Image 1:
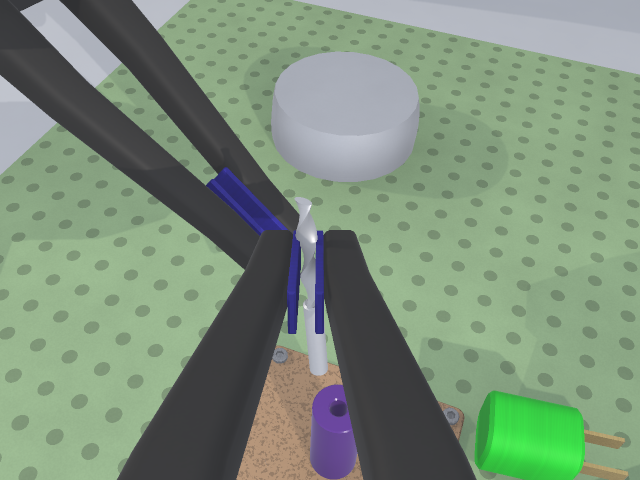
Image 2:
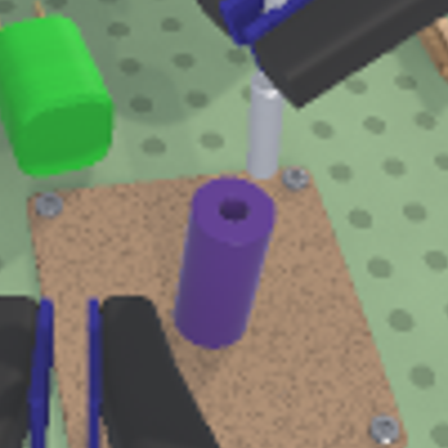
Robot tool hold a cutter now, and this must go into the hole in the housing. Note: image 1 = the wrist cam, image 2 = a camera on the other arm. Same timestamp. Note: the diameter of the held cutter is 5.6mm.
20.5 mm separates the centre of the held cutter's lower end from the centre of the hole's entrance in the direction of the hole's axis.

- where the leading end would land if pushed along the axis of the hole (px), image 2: x=246, y=236
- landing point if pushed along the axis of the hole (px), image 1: x=317, y=401
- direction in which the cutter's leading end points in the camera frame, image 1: [0.06, 0.81, 0.59]
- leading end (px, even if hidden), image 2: x=261, y=167
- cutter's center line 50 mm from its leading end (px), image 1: x=306, y=238
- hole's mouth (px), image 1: x=338, y=407
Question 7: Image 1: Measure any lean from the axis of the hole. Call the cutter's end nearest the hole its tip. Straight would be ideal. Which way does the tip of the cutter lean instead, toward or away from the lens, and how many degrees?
Toward the lens, 11°
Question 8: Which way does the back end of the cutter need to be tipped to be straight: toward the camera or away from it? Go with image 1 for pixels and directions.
The back end needs to be tipped toward the camera.
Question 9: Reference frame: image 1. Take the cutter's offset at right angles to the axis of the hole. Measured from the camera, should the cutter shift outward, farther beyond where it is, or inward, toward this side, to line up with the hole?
Inward
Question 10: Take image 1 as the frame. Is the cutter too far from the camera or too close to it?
Too far from the camera, by 1 mm.
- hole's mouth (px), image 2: x=233, y=208
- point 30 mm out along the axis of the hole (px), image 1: x=344, y=359
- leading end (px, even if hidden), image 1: x=319, y=369
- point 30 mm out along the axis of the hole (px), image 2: x=255, y=103
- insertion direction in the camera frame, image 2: [-0.03, 0.56, 0.83]
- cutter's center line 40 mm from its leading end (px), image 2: x=271, y=32
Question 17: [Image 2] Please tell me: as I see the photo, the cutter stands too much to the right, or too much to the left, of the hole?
Too much to the right
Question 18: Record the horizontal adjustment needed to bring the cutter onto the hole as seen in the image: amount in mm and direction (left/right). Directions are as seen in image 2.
4 mm left
